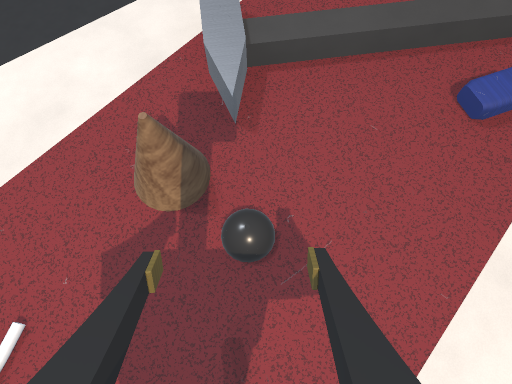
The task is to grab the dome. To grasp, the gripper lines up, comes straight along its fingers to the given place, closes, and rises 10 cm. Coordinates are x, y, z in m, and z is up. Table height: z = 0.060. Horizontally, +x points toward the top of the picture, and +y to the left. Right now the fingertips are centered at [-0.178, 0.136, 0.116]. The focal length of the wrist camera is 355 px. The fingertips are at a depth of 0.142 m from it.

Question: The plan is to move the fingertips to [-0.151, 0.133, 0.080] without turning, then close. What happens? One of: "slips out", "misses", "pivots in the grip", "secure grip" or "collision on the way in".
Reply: misses

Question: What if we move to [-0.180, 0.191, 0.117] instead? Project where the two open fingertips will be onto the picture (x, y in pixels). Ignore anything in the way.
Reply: [24, 262] and [170, 260]

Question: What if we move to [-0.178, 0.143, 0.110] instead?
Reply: [149, 263] and [289, 260]

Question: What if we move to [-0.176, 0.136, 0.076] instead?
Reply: [182, 275] and [297, 273]

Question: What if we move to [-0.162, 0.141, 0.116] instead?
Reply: [154, 221] and [292, 219]
